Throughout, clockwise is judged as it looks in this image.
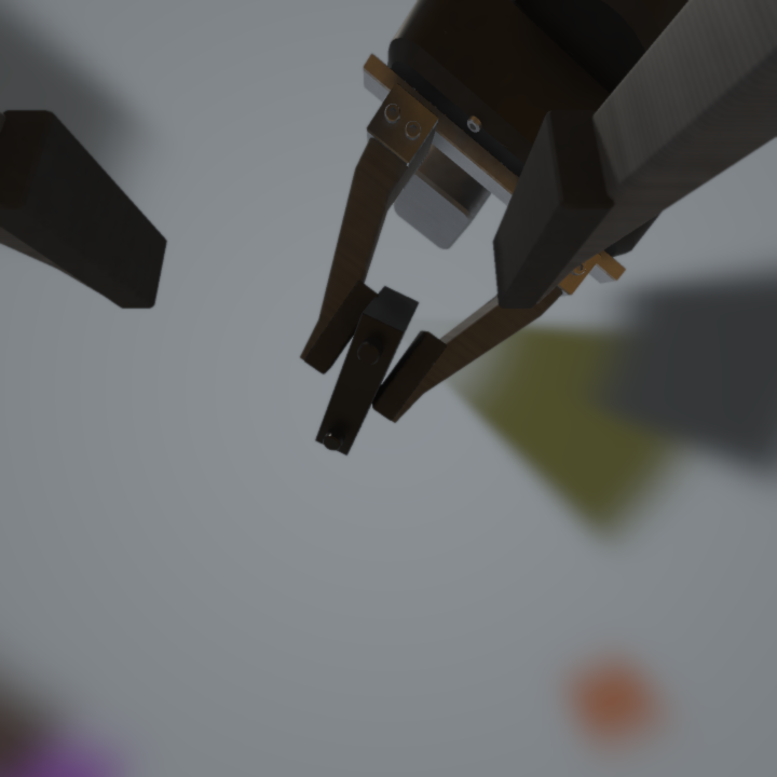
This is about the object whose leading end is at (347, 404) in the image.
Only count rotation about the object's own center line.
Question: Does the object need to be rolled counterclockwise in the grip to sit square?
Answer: No
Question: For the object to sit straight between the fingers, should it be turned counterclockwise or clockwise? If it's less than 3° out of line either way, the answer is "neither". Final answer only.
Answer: Clockwise
